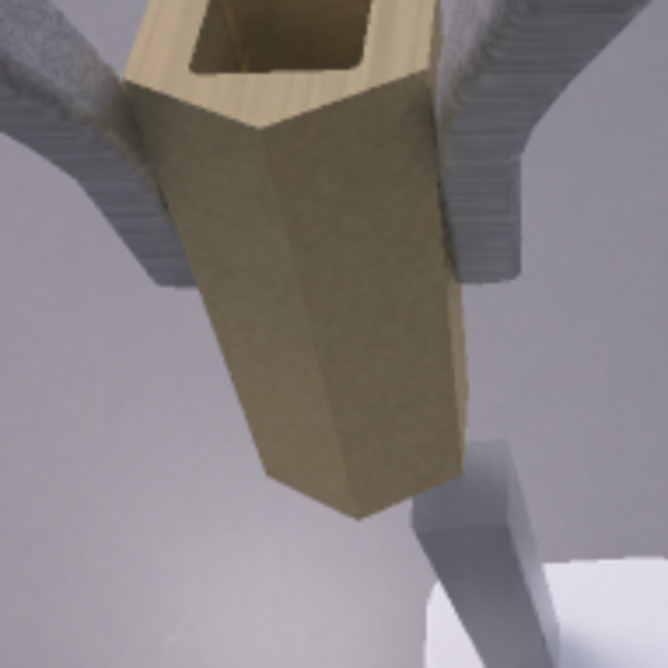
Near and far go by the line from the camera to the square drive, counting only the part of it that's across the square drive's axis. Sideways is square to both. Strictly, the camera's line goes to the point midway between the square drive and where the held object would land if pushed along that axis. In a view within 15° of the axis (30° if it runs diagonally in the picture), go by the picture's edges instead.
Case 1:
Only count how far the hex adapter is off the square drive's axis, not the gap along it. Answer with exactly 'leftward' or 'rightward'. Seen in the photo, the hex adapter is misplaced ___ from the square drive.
leftward
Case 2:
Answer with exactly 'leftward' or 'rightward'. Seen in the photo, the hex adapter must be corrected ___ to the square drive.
rightward
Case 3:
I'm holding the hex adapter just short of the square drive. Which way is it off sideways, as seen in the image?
Left.
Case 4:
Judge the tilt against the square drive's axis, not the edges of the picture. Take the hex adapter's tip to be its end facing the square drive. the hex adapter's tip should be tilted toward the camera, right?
no
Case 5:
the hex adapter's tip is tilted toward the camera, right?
yes
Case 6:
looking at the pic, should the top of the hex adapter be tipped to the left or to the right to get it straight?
left
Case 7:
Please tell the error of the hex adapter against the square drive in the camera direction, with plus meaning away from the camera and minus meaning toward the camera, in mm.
+3.1 mm
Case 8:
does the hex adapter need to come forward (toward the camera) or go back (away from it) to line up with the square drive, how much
forward, 3.1 mm
